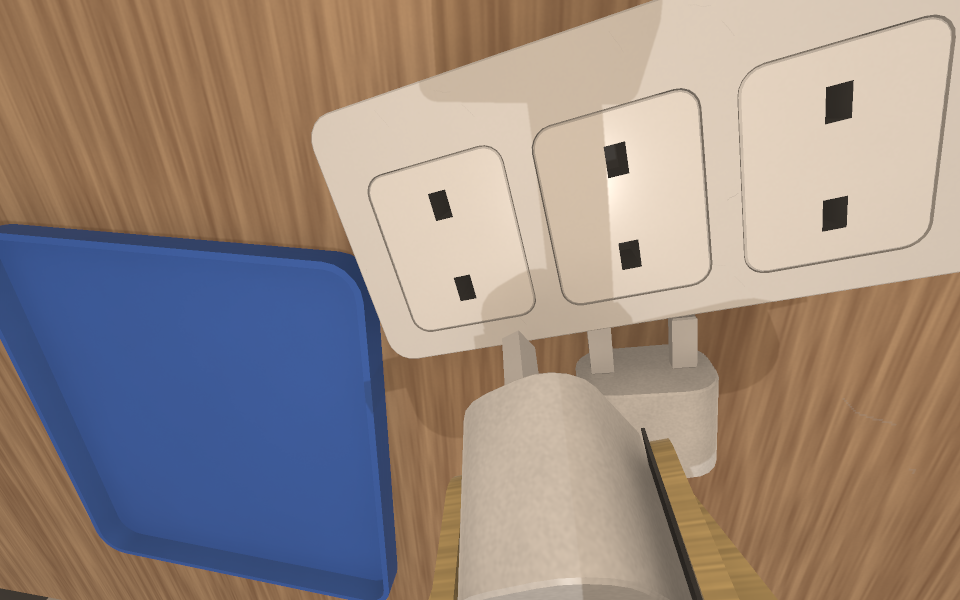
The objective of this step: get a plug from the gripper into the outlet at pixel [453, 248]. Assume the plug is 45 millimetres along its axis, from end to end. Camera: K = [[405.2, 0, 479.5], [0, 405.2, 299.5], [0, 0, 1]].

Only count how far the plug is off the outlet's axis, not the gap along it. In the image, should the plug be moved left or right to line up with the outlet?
Left
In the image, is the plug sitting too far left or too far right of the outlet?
Right
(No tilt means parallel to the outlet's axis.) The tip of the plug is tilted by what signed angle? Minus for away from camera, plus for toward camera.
+16°
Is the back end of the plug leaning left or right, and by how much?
Right, 13°
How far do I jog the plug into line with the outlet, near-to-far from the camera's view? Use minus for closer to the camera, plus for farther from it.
-13.9 mm
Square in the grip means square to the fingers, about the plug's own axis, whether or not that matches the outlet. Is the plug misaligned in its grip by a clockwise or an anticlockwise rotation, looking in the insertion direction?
Anticlockwise
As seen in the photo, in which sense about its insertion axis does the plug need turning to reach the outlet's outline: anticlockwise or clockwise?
clockwise
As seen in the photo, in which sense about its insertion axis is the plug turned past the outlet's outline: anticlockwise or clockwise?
anticlockwise
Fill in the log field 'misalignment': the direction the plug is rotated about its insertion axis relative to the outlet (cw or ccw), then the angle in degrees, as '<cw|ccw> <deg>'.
ccw 20
